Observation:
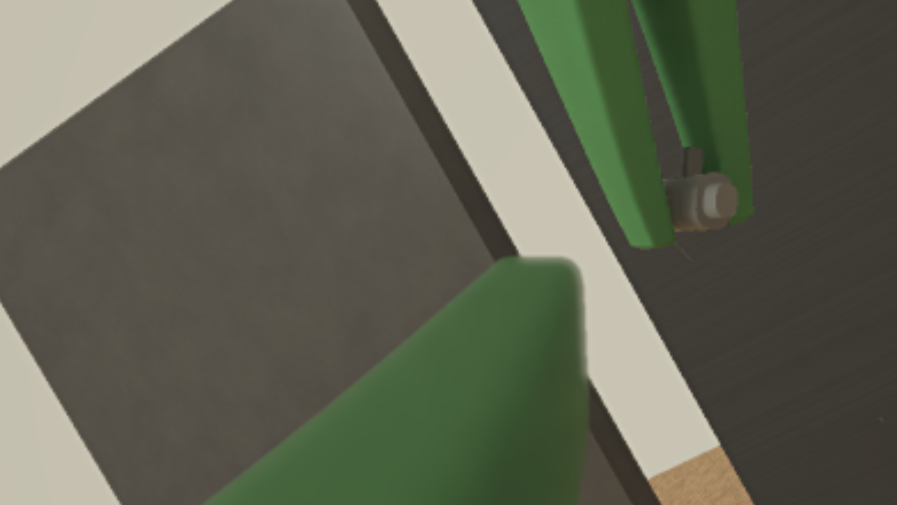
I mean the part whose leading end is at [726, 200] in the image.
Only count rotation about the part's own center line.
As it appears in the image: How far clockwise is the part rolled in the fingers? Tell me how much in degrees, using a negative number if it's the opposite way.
21
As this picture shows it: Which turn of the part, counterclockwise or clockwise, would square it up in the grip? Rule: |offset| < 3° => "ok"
counterclockwise
